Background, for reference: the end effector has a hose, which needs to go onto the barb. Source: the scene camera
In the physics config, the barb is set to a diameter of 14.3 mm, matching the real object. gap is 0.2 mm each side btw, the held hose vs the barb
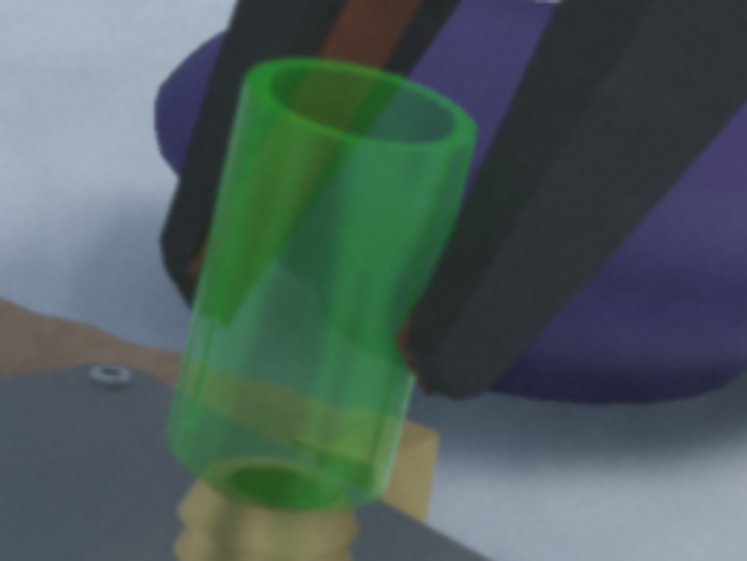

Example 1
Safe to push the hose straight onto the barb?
Not yet. Swing the hose's back end 6° to the left and 3° away from the viewer, pivoting on its leading end. Then slide it straight on.
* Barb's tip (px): [272, 483]
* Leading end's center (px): [276, 460]
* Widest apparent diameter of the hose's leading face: 224 px
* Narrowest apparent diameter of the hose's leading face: 92 px
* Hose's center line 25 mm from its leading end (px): [346, 165]
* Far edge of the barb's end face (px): [276, 457]
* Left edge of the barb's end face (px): [202, 474]
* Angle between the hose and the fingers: 45°
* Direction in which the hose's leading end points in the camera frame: [-0.22, 0.87, 0.45]
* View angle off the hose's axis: 66°
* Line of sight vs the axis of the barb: 68°
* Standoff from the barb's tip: 2 mm
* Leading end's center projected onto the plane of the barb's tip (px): [273, 483]
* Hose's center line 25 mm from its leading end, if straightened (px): [313, 154]
